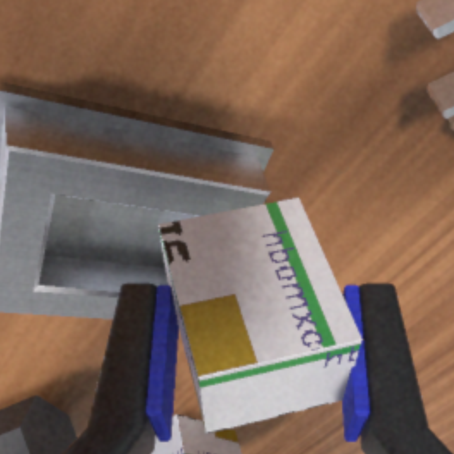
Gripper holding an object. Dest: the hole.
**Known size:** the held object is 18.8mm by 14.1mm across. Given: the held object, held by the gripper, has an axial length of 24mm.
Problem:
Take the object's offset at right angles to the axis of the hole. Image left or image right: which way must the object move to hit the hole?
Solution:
Image left

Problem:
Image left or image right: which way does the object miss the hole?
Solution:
Image right

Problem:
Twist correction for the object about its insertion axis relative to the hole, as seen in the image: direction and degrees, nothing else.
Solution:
clockwise 23°

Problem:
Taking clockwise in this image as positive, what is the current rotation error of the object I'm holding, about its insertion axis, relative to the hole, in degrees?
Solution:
-23°

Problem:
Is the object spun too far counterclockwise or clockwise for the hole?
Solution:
Counterclockwise

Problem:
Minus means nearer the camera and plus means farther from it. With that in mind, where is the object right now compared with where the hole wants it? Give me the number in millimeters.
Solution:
-7.7 mm

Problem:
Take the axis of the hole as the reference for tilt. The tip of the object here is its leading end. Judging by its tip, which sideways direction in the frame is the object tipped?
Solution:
Left
